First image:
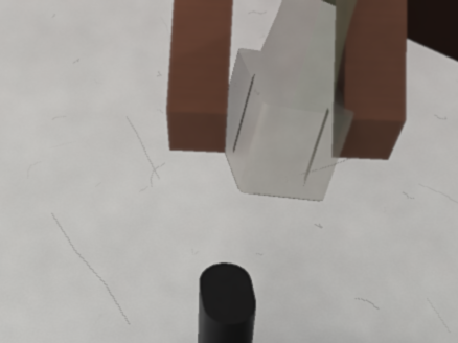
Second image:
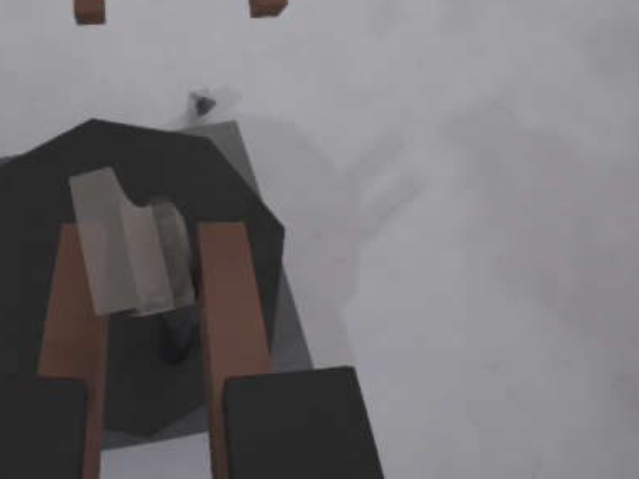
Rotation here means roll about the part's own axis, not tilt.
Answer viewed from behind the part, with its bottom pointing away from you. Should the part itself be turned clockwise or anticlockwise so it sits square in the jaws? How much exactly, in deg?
clockwise, 12 degrees

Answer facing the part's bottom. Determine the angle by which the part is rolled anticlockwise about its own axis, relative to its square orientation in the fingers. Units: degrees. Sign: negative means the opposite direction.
-12

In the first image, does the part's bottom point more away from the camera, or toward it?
away

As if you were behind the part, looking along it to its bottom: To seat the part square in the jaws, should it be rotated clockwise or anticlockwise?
clockwise
